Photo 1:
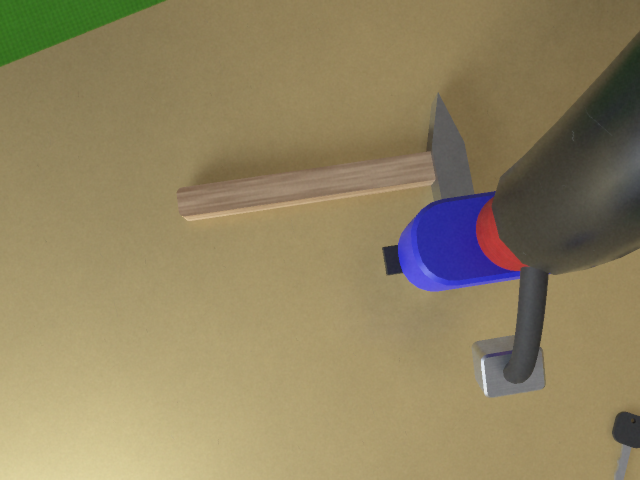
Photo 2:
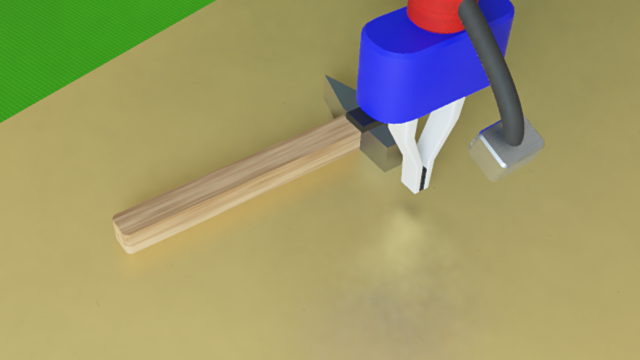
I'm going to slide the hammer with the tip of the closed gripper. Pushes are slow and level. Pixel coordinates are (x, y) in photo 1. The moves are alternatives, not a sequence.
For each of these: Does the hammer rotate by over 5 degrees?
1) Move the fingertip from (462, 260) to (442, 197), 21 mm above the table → No.
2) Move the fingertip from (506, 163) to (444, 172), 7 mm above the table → No.
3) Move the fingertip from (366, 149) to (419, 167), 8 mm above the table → Yes.
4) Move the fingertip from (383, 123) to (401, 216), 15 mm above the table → Yes.
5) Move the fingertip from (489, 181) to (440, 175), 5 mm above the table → No.
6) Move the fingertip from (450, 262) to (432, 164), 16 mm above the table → No.
